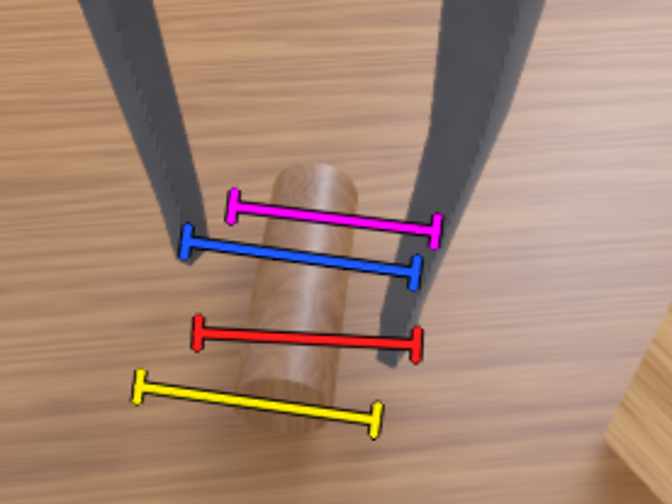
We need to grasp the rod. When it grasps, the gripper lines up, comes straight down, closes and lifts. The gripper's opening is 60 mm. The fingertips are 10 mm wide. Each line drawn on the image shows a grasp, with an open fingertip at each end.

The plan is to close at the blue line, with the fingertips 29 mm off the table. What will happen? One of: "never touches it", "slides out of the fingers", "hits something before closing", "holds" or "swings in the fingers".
never touches it
